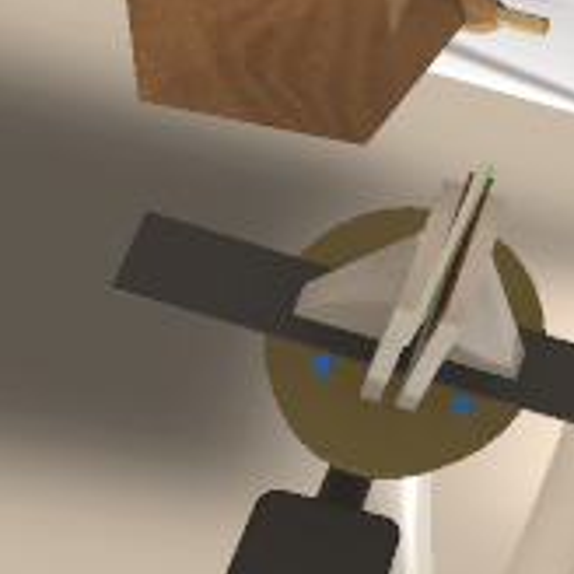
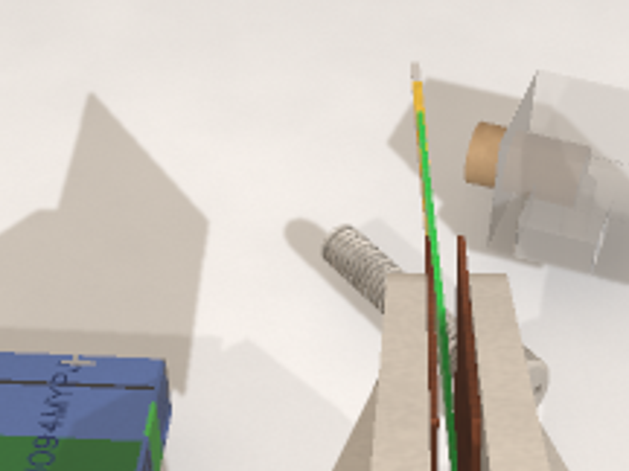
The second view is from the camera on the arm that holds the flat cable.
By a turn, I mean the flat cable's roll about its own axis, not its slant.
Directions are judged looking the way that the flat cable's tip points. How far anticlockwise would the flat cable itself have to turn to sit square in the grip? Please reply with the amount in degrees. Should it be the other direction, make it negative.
-4
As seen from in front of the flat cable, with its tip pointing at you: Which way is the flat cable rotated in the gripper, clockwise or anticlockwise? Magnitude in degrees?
Clockwise, 4°
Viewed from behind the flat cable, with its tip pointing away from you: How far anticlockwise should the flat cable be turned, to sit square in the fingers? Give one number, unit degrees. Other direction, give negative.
-4
